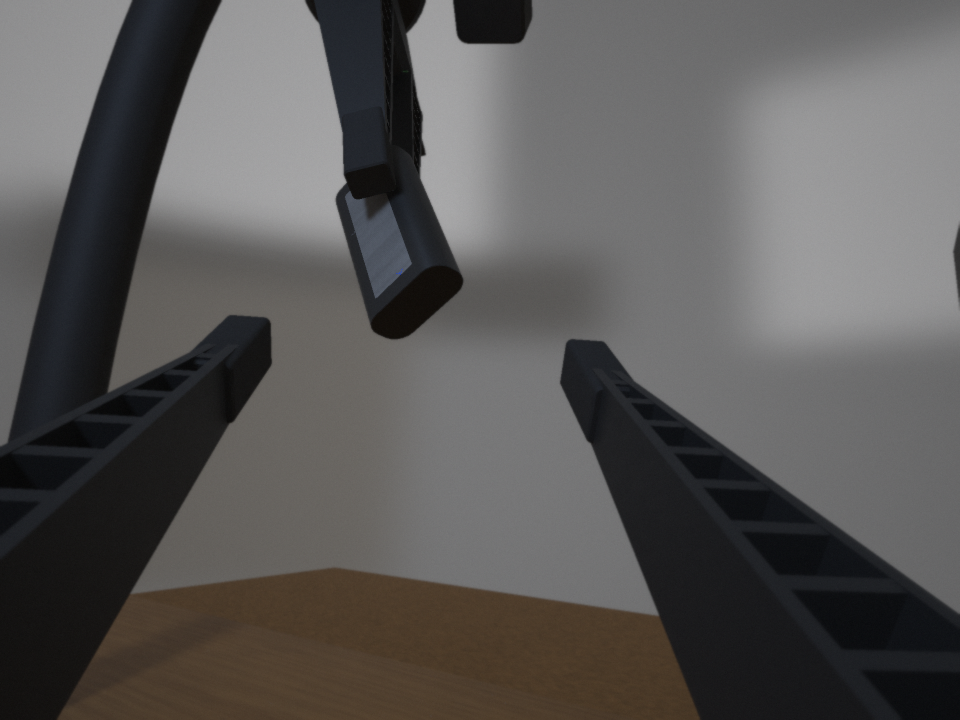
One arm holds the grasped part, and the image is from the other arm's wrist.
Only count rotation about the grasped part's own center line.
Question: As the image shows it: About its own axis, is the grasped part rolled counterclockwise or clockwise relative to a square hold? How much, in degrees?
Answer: 32° counterclockwise
